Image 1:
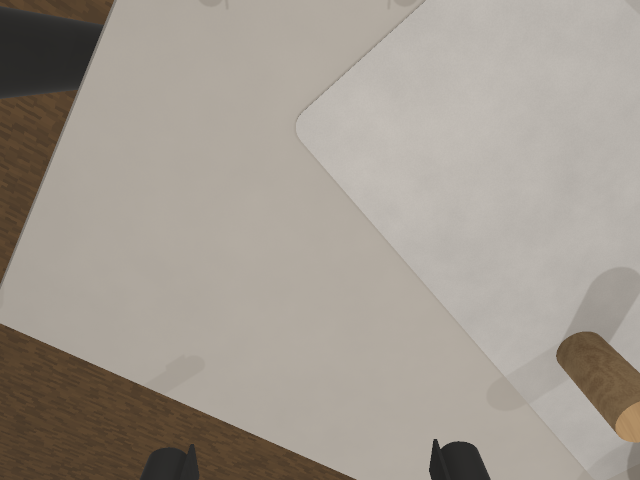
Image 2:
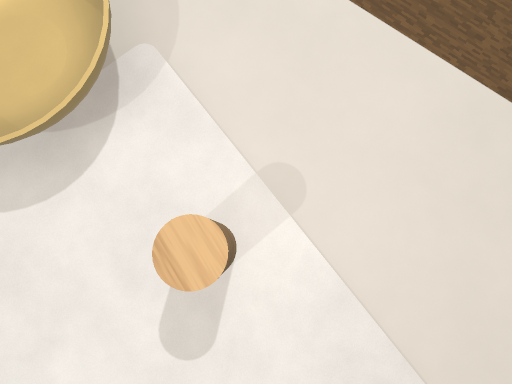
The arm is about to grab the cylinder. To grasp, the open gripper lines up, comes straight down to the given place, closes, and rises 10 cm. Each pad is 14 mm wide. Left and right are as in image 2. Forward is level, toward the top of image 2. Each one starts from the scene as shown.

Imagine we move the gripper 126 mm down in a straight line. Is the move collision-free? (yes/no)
yes

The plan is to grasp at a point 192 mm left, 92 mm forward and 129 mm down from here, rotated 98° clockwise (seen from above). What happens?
It's held firmly, and lifts cleanly.

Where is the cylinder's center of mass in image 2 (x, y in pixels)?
(201, 249)

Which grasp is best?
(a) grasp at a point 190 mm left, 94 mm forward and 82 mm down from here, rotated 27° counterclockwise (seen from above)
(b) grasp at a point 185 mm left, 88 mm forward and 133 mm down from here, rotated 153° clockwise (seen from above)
(b)

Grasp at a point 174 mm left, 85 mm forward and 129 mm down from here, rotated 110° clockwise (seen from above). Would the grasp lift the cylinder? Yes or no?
No

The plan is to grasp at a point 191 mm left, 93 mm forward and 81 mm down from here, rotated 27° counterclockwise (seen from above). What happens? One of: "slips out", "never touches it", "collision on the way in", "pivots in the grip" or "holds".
never touches it

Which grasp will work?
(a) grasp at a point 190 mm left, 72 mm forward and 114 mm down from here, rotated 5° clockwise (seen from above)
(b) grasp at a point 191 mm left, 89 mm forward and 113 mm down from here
(b)

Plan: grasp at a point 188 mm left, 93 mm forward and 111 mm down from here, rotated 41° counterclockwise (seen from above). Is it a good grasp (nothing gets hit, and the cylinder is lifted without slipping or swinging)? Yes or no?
Yes

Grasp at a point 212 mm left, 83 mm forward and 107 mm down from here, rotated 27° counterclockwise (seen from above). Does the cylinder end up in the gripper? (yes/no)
no

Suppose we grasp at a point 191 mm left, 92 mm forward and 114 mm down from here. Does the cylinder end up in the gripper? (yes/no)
yes

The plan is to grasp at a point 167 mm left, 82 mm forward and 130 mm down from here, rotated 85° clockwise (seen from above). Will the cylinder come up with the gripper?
No

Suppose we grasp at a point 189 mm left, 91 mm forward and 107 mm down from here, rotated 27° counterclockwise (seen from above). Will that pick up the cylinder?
Yes.
